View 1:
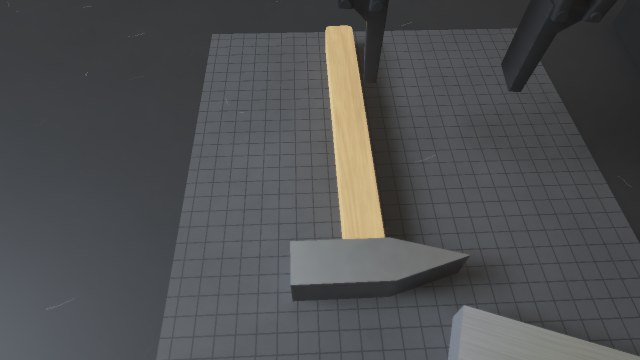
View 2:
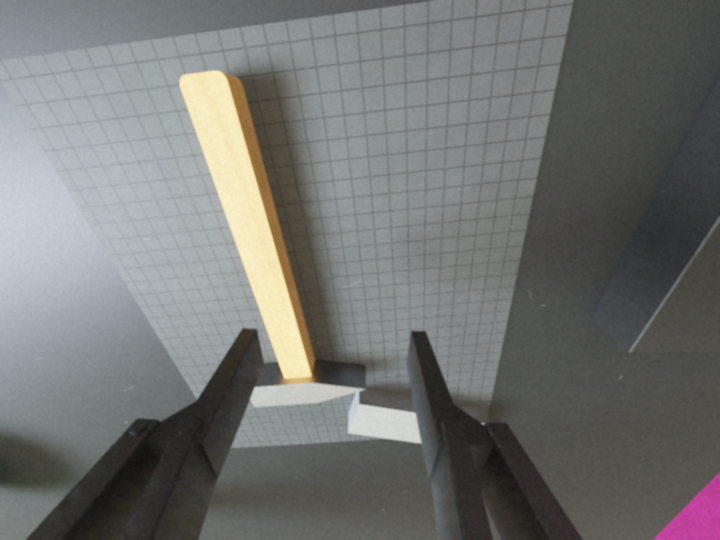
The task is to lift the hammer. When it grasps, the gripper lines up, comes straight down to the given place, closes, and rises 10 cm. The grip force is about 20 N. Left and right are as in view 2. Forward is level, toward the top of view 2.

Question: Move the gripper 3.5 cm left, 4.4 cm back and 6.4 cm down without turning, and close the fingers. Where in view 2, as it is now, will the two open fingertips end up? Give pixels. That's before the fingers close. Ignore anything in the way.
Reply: (251, 327) and (345, 329)

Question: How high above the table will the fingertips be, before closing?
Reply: 0.6 cm

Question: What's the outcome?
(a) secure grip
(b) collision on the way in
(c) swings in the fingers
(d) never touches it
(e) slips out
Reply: a

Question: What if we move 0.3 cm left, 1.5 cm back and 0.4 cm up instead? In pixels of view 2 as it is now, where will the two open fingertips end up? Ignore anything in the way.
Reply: (256, 374) and (400, 376)

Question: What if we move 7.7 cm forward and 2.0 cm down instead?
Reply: (243, 176) and (416, 180)

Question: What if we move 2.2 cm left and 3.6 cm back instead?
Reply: (232, 394) and (363, 396)

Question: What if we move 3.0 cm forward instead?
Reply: (248, 296) and (414, 299)
